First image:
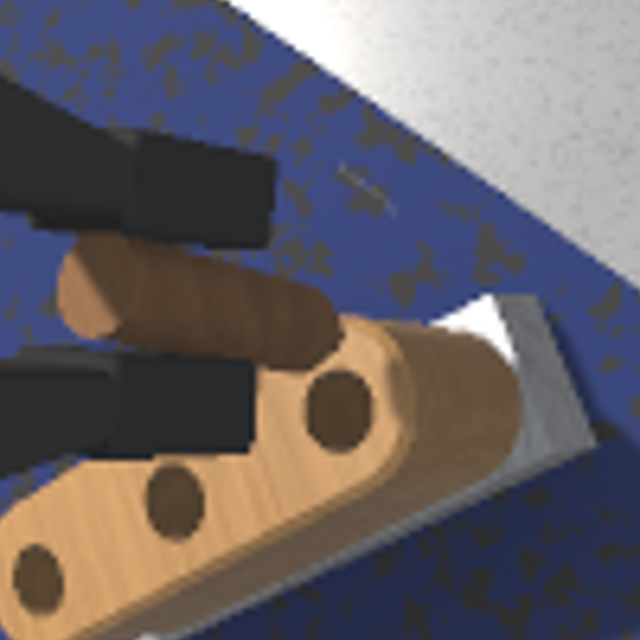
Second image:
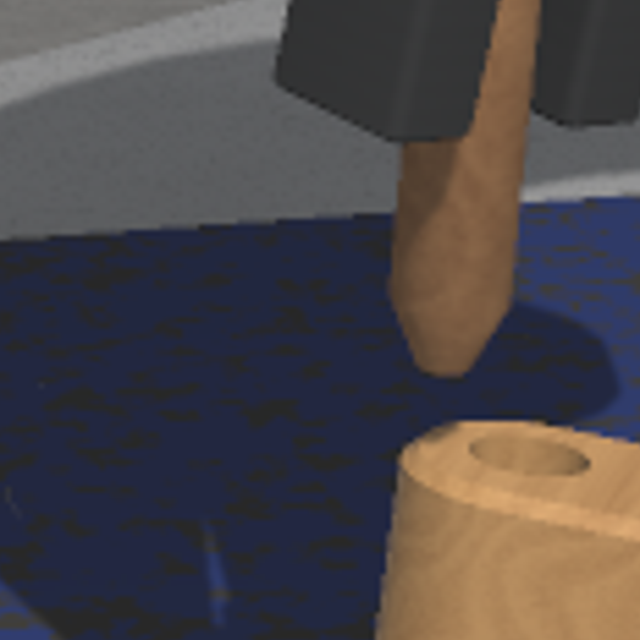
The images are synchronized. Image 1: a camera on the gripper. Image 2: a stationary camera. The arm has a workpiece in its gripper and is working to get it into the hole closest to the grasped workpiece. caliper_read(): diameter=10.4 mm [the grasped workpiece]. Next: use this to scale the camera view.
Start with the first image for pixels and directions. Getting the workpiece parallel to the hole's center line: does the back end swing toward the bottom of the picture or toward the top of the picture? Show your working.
Leading end at (328, 335)
30 mm back along its center line: (170, 300)
If it were straight, that would be at (168, 321)
The difference has a component of 21.4 px toward the top of the picture
At about 10.04 px/mm, that's 21.4 / 10.04 = 2.1 mm
Its back end leans asin(2.1 / 30) = 4° that way, so its leading end points toward the bottom of the picture
Answer: Down
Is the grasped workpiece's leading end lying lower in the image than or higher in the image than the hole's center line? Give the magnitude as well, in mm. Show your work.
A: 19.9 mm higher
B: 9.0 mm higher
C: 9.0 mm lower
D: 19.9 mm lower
Leading end at (328, 335), hole at (338, 410)
Gap along the axis ≈ 8.5 mm
Pushed straight in, it lands at (365, 339)
Its miss has a component of 72.8 px toward the top of the picture
Scale that way ≈ 8.12 px/mm
Offset = 72.8 / 8.12 = 9.0 mm
Answer: B
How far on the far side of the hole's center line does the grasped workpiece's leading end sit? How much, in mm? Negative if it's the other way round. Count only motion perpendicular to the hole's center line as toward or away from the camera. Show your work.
The first image: leading end at (328, 335), hole at (338, 410)
The second image: leading end at (443, 365), hole at (529, 455)
Let g be the gap along the axis, d the offset away from the first image's camera, and s the offset downward in the first image
s ≈ -9.0 mm
In the first image it looks 1.3 mm out along the axis: 0.54 g + 0.84 d + 0.04 s = 1.3
In the second image it looks 6.5 mm out along the axis: 0.95 g - 0.19 d + 0.25 s = 6.5
Solving: g = 8.5 mm, d = -3.5 mm
Answer: -3.5
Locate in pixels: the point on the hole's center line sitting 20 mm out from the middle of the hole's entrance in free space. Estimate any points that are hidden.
(243, 410)
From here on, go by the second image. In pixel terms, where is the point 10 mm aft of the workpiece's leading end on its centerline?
(453, 255)
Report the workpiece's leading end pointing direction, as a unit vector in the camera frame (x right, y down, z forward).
[-0.08, 0.95, 0.32]
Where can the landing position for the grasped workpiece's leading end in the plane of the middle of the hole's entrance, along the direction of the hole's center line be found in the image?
(430, 459)
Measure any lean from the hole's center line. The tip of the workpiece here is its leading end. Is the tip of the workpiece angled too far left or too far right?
Too far right
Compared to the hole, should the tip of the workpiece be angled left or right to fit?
Left.
